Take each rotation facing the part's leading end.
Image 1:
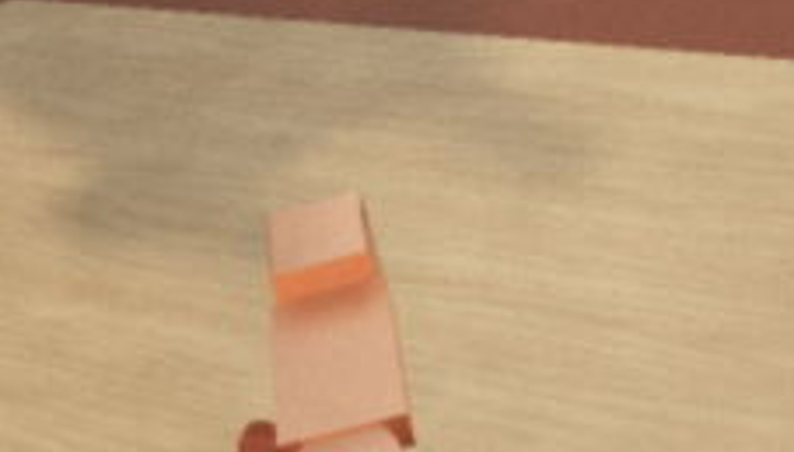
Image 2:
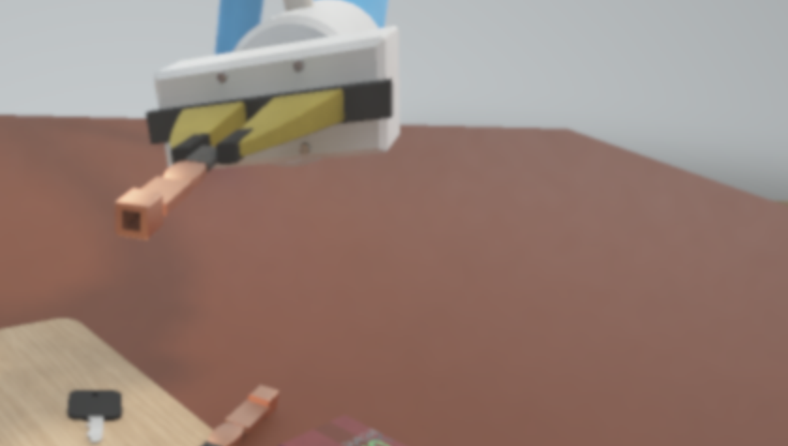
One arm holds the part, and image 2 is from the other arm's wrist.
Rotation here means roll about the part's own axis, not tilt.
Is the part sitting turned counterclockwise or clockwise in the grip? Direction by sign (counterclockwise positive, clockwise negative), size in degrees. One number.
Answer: -12
